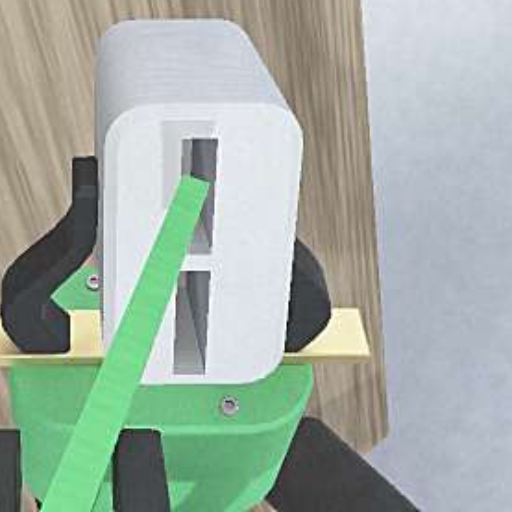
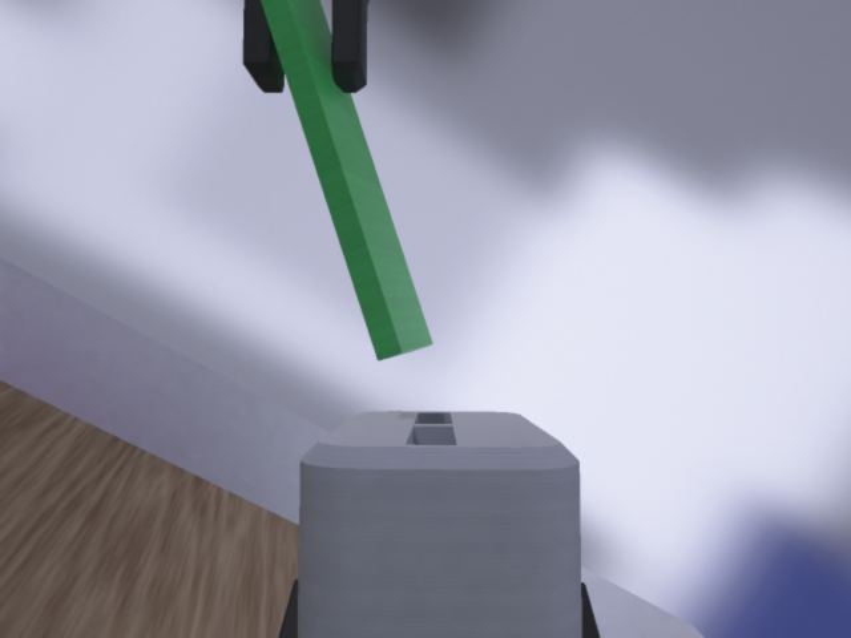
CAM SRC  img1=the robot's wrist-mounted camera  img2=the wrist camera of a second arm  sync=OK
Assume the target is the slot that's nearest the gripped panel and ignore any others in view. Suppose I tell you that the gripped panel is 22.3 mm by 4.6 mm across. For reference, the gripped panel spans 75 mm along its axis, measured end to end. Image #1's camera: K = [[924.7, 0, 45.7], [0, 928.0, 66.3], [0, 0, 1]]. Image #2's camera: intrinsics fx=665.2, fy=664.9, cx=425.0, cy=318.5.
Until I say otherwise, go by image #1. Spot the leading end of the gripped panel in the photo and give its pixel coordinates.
[178, 232]
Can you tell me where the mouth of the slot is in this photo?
[197, 198]
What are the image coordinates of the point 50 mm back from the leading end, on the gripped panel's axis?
[97, 440]
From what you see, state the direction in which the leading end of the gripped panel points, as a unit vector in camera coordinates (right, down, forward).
[0.33, -0.36, 0.87]
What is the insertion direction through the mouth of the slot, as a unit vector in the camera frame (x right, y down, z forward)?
[0.01, -0.36, 0.93]
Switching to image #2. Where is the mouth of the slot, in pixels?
[433, 417]
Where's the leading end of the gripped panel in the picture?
[407, 352]
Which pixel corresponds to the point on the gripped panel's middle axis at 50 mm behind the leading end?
[325, 100]
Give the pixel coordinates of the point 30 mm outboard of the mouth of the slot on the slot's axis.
[434, 255]
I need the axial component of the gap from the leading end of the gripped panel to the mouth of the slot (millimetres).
12.0 mm
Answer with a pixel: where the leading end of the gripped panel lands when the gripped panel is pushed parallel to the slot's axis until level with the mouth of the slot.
[407, 417]
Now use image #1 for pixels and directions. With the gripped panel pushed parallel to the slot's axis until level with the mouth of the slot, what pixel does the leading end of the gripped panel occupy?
[170, 197]
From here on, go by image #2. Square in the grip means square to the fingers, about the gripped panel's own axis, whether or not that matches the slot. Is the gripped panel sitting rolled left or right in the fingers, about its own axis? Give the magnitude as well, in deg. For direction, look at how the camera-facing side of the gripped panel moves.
left, 14°
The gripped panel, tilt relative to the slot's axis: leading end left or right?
right
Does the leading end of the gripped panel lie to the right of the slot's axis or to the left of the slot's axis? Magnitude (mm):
left, 4.8 mm
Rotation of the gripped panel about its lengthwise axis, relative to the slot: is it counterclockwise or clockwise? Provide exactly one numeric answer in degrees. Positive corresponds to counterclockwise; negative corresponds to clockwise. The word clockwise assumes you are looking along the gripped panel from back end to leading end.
-14
